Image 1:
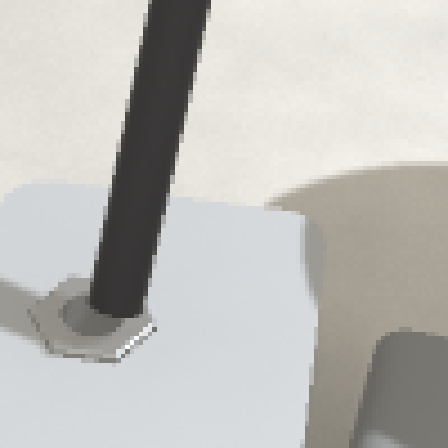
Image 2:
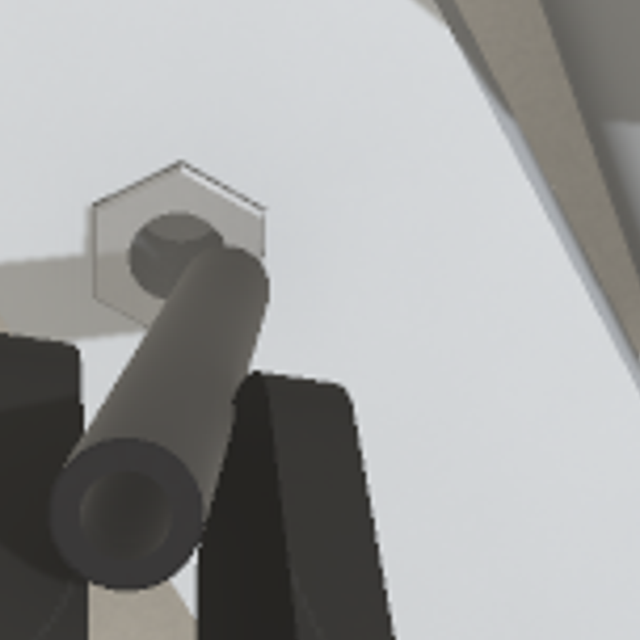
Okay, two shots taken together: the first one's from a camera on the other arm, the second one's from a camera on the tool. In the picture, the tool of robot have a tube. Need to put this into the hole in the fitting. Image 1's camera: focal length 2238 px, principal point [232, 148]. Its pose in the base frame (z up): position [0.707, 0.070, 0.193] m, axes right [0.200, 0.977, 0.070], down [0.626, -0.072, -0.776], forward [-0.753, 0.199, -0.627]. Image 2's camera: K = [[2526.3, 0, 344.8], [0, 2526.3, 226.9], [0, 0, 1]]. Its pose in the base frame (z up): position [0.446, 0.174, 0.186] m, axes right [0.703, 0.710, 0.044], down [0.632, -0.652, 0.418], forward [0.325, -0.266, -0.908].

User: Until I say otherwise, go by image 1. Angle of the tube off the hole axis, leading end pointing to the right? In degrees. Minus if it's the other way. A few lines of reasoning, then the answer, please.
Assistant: Leading end at [115, 305]
30 mm back along its center line: [163, 80]
If it were straight, that would be at [125, 114]
The difference has a component of 37.7 px to the right
At about 8.56 px/mm, that's 37.7 / 8.56 = 4.4 mm
Its tail end leans asin(4.4 / 30) = 8° that way, so its leading end points to the left
Final answer: -8

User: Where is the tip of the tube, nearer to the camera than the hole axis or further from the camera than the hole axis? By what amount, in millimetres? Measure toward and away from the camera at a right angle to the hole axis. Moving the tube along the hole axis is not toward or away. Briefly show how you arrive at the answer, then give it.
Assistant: Image 1: leading end at [115, 305], hole at [93, 314]
Image 2: leading end at [225, 289], hole at [178, 257]
Let g be the gap along the axis, d the offset away from image 1's camera, and s the offset to the right in image 1
s ≈ 2.7 mm
In image 1 it looks 1.2 mm out along the axis: 0.73 g + 0.69 d = 1.2
In image 2 it looks 2.4 mm out along the axis: 0.43 g - 0.72 d - 0.55 s = 2.4
Solving: g = 4.3 mm, d = -2.8 mm
Final answer: nearer, 2.8 mm

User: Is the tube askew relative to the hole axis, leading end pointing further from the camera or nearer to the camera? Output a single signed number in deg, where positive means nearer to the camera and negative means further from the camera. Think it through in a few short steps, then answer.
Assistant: Leading end at [115, 305]
30 mm back along its center line: [163, 80]
If it were straight, that would be at [125, 114]
The difference has a component of 47.2 px further from the camera
At about 5.23 px/mm, that's 47.2 / 5.23 = 9.0 mm
Its tail end leans asin(9.0 / 30) = 17° that way, so its leading end points nearer to the camera
Final answer: 17
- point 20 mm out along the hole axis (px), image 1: [98, 192]
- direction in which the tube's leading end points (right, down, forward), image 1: [-0.21, 0.91, 0.35]
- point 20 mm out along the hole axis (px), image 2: [173, 373]
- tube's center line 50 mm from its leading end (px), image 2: [182, 387]
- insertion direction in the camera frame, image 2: [-0.04, -0.42, 0.91]
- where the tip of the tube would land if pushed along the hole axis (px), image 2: [225, 266]
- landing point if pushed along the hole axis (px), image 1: [114, 330]
